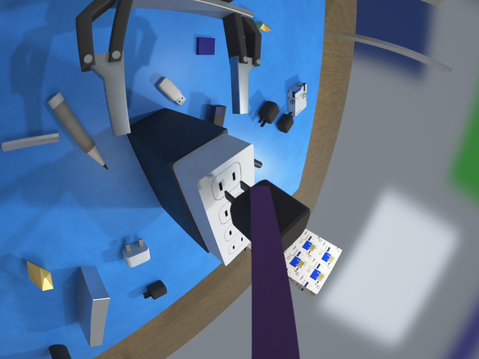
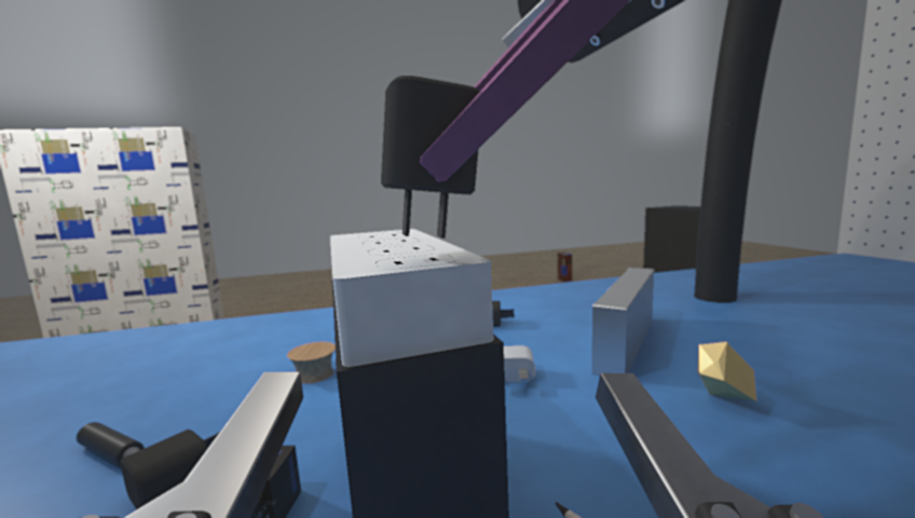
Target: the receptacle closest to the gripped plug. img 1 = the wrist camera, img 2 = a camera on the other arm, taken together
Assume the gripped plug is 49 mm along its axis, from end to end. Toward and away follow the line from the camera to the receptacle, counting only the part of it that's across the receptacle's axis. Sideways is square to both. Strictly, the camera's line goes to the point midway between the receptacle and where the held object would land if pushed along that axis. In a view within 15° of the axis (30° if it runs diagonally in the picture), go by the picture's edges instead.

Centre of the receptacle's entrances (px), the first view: x=227, y=181
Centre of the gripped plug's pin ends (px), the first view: x=233, y=188
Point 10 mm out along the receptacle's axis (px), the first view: x=238, y=188
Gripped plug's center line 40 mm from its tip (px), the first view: x=279, y=226
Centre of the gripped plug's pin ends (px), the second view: x=423, y=236
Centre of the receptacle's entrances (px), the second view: x=416, y=260
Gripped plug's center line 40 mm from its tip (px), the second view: x=431, y=117
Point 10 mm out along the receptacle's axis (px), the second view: x=414, y=232
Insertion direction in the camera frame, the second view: [0.05, 0.98, 0.18]
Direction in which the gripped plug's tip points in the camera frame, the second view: [-0.08, 0.98, 0.15]
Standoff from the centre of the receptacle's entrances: 8.4 mm
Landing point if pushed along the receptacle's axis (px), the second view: x=425, y=260
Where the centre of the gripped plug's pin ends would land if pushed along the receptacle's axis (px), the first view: x=224, y=183

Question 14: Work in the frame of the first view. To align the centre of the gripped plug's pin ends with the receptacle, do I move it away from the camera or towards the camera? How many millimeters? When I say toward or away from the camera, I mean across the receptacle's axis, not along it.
Away, 2.3 mm

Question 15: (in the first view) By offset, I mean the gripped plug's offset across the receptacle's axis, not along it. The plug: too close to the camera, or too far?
Too close

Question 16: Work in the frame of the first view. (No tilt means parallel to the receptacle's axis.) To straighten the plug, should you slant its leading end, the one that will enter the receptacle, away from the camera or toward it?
toward

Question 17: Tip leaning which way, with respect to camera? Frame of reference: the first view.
Away from the camera.

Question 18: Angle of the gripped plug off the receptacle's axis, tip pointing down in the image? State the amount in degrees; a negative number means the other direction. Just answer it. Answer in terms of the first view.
-5.8

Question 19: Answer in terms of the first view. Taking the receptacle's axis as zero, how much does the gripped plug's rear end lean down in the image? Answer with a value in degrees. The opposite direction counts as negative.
5.8

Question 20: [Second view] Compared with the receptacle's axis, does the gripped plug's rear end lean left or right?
Right

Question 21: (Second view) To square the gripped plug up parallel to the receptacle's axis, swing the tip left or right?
Right
